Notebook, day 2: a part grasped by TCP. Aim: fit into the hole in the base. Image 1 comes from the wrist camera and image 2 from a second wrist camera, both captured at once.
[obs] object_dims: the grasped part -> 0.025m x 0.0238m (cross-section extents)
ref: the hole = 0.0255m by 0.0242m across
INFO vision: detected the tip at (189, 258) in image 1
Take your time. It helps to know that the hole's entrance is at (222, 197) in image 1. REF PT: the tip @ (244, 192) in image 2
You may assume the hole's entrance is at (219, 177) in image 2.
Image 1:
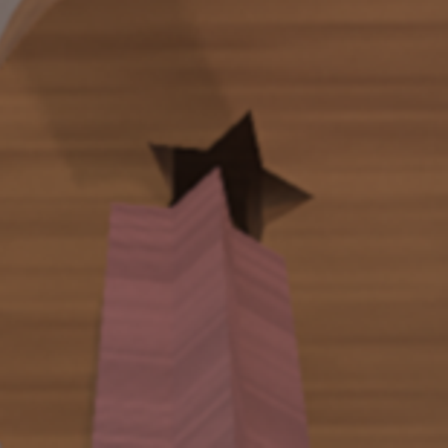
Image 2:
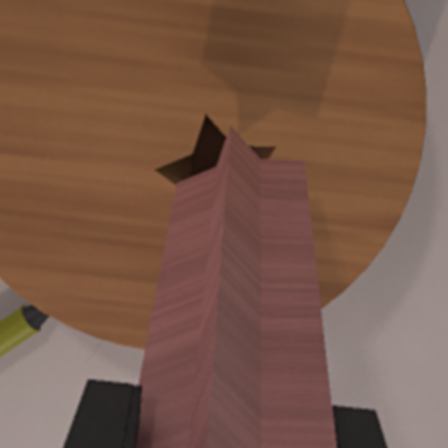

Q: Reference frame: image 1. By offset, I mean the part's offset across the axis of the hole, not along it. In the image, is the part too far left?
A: Yes
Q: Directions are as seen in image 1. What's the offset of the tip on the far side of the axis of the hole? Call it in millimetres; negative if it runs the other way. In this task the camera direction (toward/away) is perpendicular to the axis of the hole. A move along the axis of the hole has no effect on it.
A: 2.4
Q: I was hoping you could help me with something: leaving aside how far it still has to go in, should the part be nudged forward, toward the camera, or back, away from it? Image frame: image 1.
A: forward
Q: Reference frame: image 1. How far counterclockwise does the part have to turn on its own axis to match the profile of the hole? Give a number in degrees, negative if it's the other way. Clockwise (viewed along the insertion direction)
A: 0
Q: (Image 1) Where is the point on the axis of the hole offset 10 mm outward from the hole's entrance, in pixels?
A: (224, 228)
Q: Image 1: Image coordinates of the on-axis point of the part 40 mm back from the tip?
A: (192, 419)
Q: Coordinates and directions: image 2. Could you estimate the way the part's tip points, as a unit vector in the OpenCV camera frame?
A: [0.02, -0.53, 0.84]
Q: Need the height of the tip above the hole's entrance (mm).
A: 13.7 mm
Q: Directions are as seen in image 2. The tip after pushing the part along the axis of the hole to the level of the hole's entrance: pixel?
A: (244, 168)
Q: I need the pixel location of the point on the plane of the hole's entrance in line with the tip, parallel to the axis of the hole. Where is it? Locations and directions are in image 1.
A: (189, 214)
